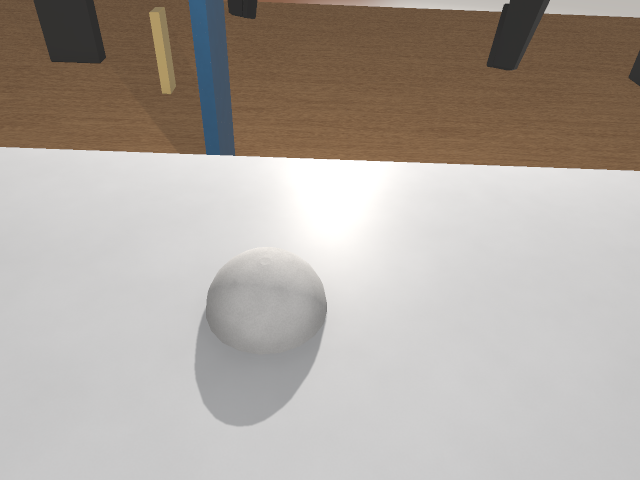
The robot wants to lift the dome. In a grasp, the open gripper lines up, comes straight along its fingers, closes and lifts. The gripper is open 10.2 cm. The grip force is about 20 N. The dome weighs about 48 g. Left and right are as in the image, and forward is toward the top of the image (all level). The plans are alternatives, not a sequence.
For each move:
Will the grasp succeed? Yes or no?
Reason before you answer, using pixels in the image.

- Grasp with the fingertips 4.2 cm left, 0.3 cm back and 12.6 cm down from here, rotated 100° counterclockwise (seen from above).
Open fingertips: (212, 351) and (295, 229)
Their height above the table: 2.1 cm
Way in: clear.
The fingers overlap it by 1.3 cm from their tips.
They meet a corner or a slope.
That's too steep for friction to hold.
Answer: No

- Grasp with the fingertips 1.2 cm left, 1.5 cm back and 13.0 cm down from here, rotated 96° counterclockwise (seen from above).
Open fingertips: (267, 379) and (350, 251)
Their height above the table: 1.6 cm
Way in: clear.
The fingers overlap it by 0.8 cm from their tips.
They only catch its edge, so the first finger pushes it aside.
Answer: No
